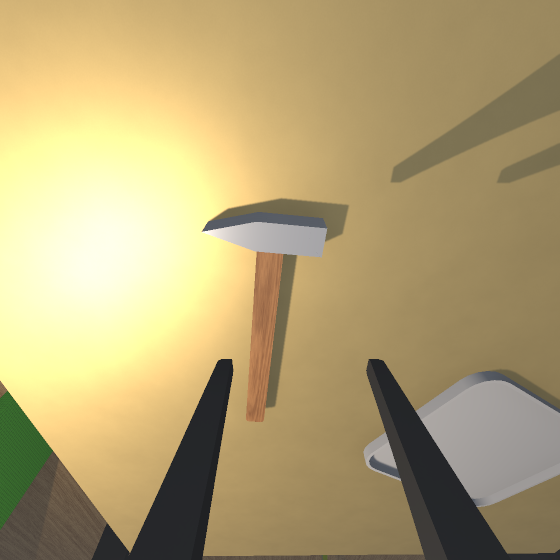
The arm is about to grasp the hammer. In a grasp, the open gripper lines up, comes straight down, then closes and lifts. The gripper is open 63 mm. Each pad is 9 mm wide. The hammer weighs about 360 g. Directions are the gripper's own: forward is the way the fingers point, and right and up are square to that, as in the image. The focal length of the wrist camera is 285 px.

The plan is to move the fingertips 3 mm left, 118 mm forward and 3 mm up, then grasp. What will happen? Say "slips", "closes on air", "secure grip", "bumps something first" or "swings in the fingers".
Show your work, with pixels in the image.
Open fingertips: [248, 251] and [325, 251]
Their height above the table: 9 mm
Way in: clear.
The fingers overlap it by 14 mm from their tips.
Width at the pads: 51 mm
Once gripped, the pads press on it about 5° from head-on.
Weight: about 360 g
Center of mass: [273, 252], 15 mm horizontally from the middle of where it's gripped
The pads can hold that.
Answer: secure grip

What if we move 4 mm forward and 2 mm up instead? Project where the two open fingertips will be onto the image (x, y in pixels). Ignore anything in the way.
[233, 355] and [366, 356]

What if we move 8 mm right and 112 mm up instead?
[231, 67] and [466, 68]

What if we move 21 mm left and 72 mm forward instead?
[216, 284] and [308, 284]

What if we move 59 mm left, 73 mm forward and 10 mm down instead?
[165, 294] and [254, 295]

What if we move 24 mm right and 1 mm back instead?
[283, 365] and [418, 365]

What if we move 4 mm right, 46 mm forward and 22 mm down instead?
[251, 334] and [348, 334]

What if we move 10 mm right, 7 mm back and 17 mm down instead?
[253, 401] and [386, 401]

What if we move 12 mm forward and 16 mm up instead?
[233, 320] and [365, 320]
